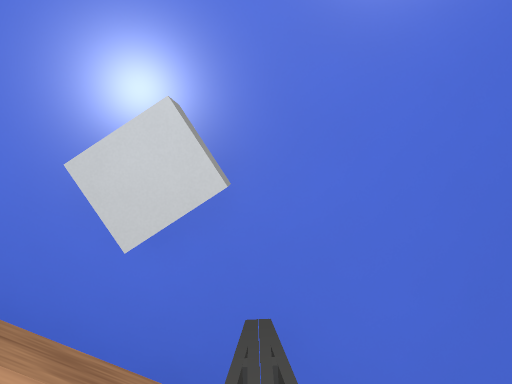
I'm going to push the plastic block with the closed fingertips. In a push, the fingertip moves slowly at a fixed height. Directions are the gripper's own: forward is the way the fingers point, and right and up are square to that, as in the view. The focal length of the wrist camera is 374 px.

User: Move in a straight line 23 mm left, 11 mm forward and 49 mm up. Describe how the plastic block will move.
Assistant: It slides, and turns counterclockwise by about 10° (seen from above).
